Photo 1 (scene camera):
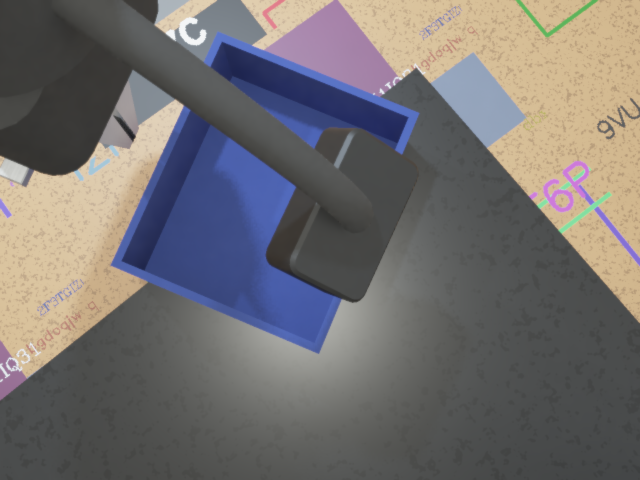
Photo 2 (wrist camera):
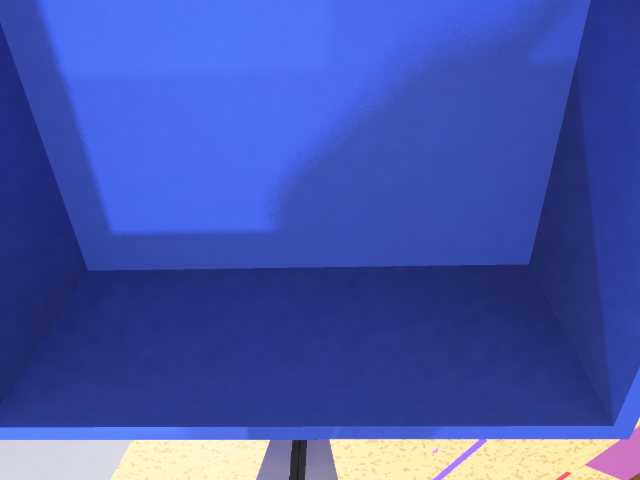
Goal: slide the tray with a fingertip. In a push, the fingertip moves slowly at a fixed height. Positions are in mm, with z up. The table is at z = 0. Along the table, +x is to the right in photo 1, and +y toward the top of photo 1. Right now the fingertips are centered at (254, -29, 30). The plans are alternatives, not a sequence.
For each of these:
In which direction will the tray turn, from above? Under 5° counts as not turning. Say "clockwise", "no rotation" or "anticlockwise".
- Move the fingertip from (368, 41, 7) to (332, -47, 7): no rotation
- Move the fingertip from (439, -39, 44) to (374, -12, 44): anticlockwise
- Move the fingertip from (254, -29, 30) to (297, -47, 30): no rotation
